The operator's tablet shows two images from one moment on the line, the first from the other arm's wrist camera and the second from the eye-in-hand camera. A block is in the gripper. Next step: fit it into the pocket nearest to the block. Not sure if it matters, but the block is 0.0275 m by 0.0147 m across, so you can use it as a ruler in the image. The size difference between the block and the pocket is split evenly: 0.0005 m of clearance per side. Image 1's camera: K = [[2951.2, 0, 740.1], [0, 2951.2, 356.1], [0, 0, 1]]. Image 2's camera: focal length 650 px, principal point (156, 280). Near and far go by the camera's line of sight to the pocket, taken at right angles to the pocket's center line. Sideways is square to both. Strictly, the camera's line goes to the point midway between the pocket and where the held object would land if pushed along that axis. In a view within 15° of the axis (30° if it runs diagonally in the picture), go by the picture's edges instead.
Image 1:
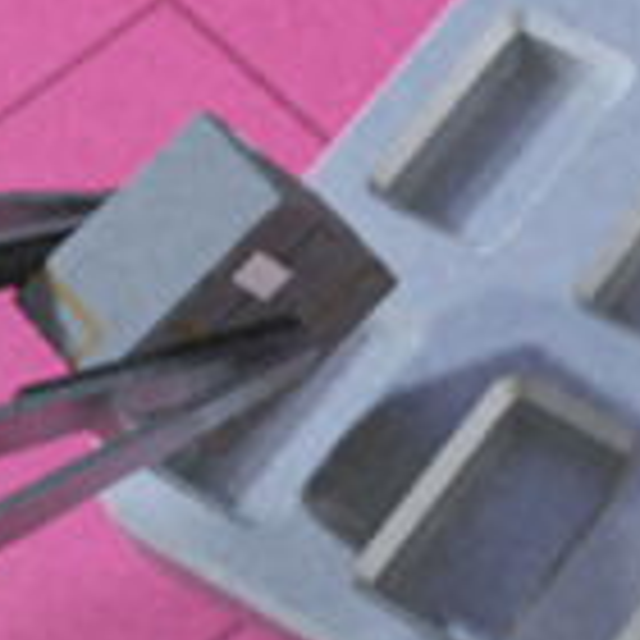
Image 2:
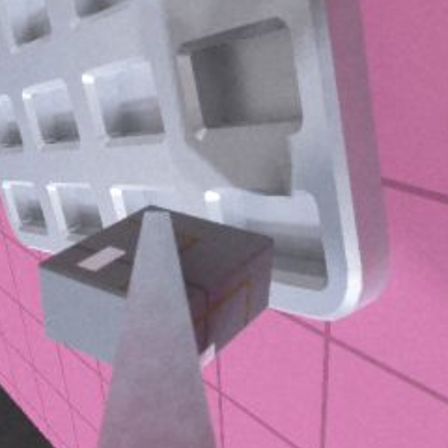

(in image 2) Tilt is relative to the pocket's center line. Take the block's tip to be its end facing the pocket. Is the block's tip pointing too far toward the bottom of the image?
No

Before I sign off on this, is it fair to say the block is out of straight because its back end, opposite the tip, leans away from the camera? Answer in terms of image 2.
No

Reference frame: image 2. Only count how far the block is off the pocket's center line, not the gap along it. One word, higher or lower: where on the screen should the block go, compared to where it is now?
lower

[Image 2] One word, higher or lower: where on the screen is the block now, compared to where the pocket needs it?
higher

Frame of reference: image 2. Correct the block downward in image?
Yes

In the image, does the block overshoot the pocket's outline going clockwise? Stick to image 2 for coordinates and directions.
Yes.
